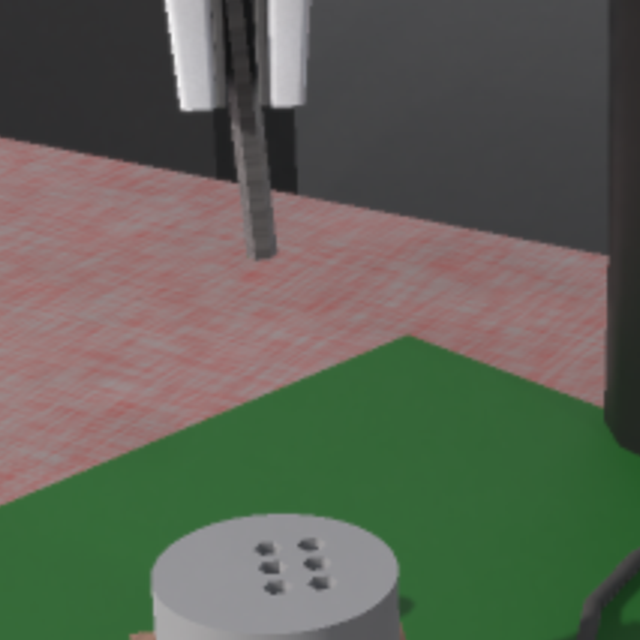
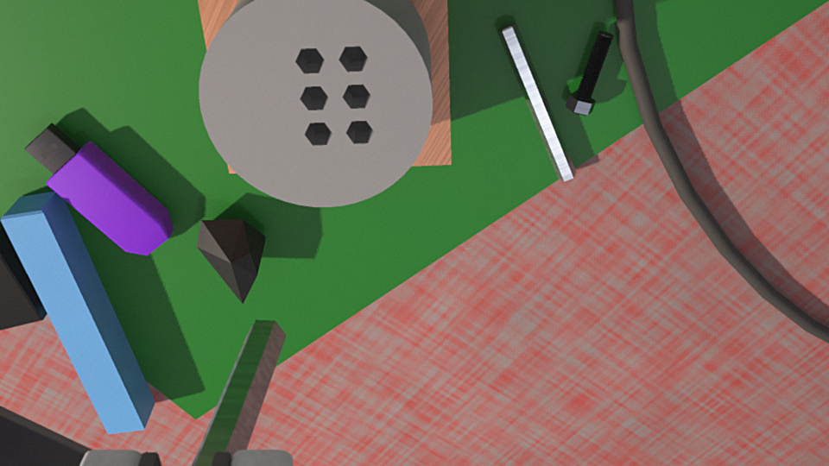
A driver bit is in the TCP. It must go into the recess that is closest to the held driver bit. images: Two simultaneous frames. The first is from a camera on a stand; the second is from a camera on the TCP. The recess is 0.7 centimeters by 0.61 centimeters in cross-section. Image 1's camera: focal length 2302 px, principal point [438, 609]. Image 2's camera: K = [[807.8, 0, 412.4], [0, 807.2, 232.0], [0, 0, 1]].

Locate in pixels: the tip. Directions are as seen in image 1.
[262, 256]
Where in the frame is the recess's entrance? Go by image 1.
[277, 587]
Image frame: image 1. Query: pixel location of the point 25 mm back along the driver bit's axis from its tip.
[249, 138]
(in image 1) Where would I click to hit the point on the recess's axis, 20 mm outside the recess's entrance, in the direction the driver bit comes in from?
[274, 508]
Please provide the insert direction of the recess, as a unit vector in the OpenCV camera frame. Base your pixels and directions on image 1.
[0.01, 0.86, 0.50]
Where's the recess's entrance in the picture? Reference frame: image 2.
[318, 134]
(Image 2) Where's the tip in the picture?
[267, 333]
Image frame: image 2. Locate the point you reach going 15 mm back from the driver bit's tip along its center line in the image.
[244, 392]
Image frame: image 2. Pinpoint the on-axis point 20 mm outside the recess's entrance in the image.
[309, 170]
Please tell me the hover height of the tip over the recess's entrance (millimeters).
79 mm
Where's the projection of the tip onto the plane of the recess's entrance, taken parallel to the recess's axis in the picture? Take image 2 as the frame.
[318, 133]
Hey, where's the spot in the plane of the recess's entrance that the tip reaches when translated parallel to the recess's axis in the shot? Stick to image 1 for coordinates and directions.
[277, 587]
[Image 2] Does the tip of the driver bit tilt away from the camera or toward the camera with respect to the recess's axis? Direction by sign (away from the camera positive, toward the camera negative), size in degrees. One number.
2
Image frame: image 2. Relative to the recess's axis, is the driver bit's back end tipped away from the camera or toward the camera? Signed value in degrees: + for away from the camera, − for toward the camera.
-2
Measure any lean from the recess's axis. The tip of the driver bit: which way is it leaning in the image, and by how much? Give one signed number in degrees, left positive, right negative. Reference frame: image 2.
-4°
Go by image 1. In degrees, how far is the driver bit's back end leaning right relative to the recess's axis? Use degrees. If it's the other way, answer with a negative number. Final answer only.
-4
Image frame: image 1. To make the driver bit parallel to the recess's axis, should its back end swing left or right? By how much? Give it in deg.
Right, 4 degrees
